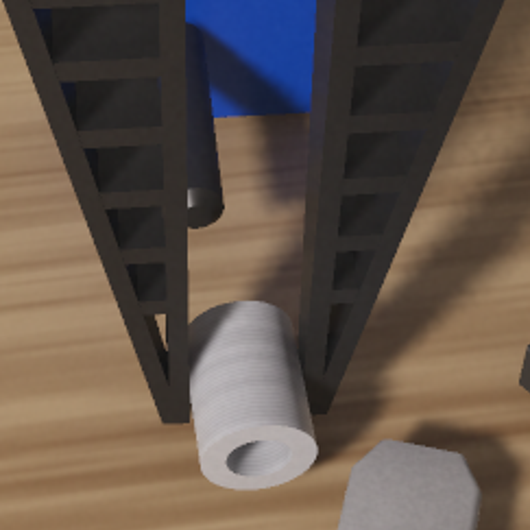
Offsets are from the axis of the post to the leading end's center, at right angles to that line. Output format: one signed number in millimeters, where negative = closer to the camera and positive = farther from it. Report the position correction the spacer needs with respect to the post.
-7.3
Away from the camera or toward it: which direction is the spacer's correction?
Toward the camera.
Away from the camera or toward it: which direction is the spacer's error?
Away from the camera.
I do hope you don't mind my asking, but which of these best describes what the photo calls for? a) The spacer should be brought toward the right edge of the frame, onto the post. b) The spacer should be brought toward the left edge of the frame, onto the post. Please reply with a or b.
b
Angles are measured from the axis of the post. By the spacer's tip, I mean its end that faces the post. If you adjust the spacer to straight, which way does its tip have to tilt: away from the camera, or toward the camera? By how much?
Away from the camera, 3.9 degrees
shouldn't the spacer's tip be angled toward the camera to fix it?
no
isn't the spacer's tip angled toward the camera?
yes
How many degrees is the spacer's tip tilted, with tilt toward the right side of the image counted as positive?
-2.4°
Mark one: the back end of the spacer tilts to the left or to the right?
right
